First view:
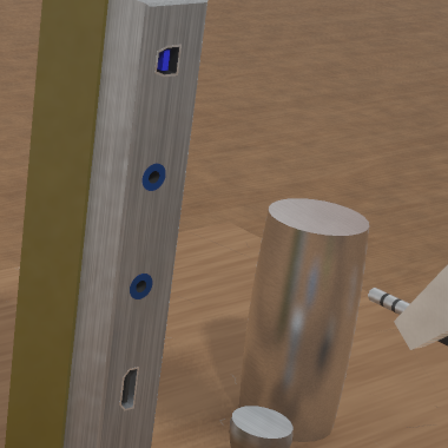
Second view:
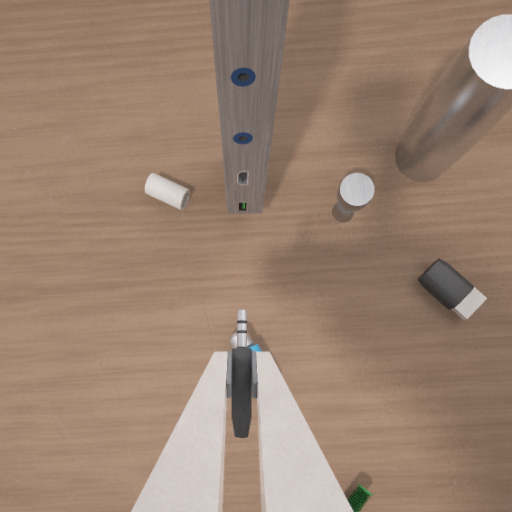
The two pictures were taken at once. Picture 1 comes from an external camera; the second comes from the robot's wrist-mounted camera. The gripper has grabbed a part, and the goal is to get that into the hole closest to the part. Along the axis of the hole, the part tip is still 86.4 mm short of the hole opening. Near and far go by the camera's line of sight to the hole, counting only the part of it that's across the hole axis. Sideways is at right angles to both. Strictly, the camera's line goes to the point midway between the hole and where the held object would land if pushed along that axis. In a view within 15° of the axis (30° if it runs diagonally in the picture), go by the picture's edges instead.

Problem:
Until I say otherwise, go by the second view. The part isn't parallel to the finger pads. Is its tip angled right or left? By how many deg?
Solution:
0°
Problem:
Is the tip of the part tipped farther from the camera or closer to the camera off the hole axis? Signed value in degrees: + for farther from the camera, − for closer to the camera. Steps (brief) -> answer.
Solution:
If it were straight, the part would be seen about 81° from end-on
It's seen about 78° from end-on
Its back end leans 81 - 78 = 3° closer to the camera, so its tip points farther from the camera
Answer: 3
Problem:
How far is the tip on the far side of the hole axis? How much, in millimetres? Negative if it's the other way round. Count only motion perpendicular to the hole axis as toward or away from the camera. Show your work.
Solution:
The second view: tip at (242, 309), hole at (243, 77)
The first view: tip at (371, 293), hole at (154, 177)
Let g be the gap along the axis, d the offset away from the second view's camera, and s the offset to the right in the second view
s ≈ -0.4 mm
In the second view it looks 67.6 mm out along the axis: 0.78 g + 0.62 d = 67.6
In the first view it looks 0.0 mm across the axis (down is positive): 0.87 d - 0.49 s = 0.0
Solving: g = 86.8 mm, d = -0.2 mm
Answer: -0.2
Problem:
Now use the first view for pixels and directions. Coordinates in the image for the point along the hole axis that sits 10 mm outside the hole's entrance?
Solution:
(174, 188)
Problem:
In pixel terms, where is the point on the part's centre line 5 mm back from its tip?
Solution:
(387, 301)
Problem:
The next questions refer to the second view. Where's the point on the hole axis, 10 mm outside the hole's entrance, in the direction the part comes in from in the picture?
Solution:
(243, 103)
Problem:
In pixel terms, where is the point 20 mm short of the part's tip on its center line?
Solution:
(241, 365)
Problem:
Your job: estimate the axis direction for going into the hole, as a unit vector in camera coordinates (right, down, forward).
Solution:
[0.00, -1.00, 0.07]
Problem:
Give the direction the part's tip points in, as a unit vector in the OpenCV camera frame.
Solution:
[0.01, -0.99, 0.12]
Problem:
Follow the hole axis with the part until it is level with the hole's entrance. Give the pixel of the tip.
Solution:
(242, 76)
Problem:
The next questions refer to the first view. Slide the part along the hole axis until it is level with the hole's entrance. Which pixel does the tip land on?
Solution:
(153, 176)
